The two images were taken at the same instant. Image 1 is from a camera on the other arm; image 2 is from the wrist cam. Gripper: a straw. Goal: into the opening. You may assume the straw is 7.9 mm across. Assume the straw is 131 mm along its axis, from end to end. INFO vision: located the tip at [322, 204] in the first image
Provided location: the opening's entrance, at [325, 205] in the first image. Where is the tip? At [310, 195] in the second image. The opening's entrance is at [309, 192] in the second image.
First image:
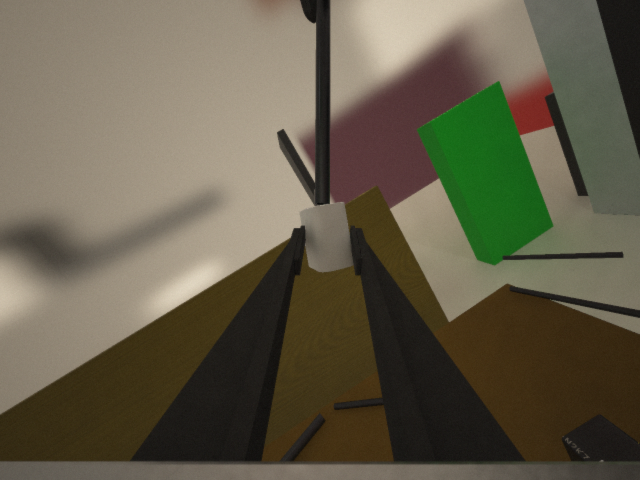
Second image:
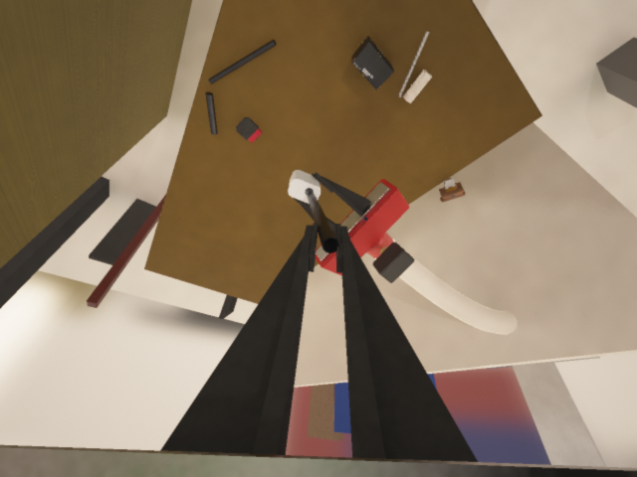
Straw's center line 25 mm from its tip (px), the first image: [322, 156]
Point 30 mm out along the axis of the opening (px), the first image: [315, 149]
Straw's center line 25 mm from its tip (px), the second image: [312, 200]
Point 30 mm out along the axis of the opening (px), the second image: [309, 204]
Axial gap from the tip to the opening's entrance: 0.9 mm
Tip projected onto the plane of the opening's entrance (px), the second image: [310, 195]
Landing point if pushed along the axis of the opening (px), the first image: [322, 205]
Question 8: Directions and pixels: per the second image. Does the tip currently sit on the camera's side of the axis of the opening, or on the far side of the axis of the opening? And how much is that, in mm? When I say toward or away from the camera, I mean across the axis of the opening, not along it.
3.7 mm to the far side
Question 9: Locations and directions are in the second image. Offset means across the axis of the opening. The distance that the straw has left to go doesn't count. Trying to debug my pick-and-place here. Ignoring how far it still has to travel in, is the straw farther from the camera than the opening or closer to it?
Farther
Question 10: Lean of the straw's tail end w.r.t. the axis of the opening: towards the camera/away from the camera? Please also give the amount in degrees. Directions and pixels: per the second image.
11.2° towards
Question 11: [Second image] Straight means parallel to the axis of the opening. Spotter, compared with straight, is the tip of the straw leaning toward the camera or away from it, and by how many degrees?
Away from the camera, 11.2°
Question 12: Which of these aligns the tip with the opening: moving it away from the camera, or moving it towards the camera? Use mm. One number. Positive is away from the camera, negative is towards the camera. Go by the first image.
3.6
